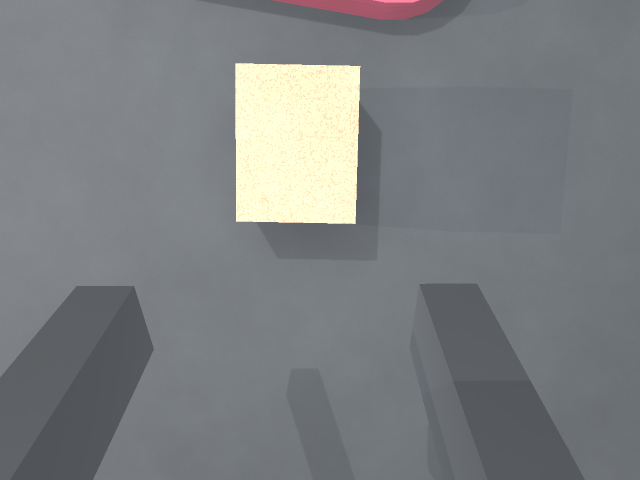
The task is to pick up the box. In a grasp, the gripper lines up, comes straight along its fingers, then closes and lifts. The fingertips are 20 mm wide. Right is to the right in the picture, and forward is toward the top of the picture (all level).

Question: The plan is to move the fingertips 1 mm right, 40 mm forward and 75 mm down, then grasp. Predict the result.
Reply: It's held firmly, and lifts cleanly.

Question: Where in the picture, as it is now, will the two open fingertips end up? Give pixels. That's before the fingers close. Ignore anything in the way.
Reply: [221, 169] and [375, 168]

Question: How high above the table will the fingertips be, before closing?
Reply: 42 mm

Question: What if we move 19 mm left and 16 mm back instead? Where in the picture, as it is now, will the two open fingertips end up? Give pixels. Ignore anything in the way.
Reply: [70, 382] and [334, 381]
